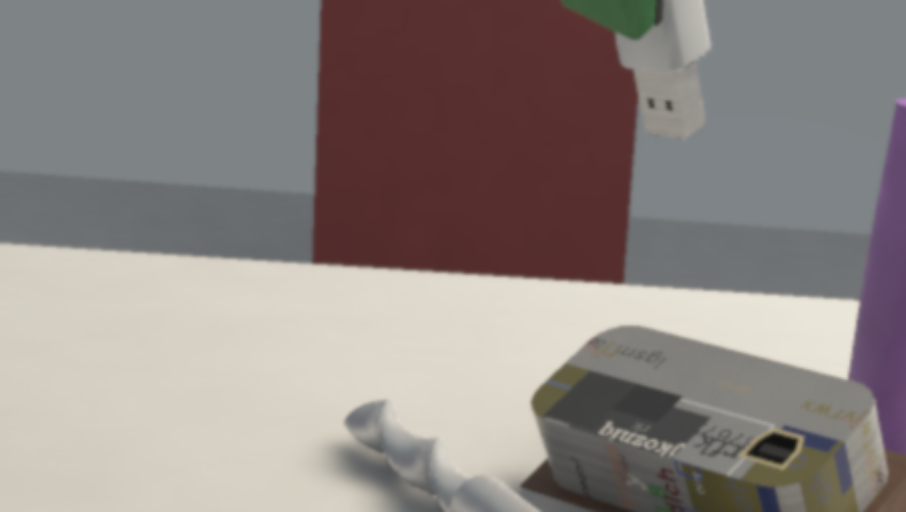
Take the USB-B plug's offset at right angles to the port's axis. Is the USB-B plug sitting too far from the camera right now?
No
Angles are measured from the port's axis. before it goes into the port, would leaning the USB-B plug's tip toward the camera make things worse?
yes
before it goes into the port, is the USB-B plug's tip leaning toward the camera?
yes
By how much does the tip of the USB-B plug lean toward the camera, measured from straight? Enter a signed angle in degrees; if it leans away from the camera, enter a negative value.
5°
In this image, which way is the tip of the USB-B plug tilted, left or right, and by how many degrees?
Left, 3 degrees
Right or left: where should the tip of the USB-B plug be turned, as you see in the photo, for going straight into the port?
right
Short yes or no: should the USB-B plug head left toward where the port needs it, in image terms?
No
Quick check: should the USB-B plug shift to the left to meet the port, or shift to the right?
It should shift to the right.
